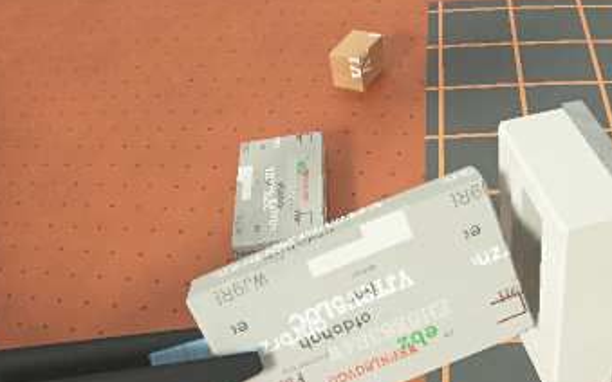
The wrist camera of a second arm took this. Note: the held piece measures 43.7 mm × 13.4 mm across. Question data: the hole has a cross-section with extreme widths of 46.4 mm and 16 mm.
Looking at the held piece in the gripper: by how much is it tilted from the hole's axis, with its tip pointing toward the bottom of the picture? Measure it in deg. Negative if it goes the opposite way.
-6

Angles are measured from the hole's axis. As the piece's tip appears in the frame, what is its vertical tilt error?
Tip tilted up

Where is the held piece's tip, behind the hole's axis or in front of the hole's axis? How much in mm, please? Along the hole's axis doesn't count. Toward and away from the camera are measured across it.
0.1 mm behind

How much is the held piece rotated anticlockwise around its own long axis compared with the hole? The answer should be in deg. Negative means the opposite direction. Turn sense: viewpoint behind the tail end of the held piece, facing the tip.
26

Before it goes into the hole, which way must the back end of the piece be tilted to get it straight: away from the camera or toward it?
The back end must be tilted 8° toward the camera.

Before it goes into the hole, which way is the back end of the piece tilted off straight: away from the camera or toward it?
The back end is tilted 8° away from the camera.

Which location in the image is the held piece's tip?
(505, 246)

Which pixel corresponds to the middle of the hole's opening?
(525, 264)

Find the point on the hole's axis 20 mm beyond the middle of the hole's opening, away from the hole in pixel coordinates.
(452, 285)

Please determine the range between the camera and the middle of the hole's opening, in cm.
21.3 cm

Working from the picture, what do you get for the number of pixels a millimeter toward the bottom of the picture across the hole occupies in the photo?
3.8

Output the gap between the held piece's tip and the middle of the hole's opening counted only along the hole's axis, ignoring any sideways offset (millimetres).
3.9

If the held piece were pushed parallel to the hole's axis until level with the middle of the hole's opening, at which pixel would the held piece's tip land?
(519, 243)

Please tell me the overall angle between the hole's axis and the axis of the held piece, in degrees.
10
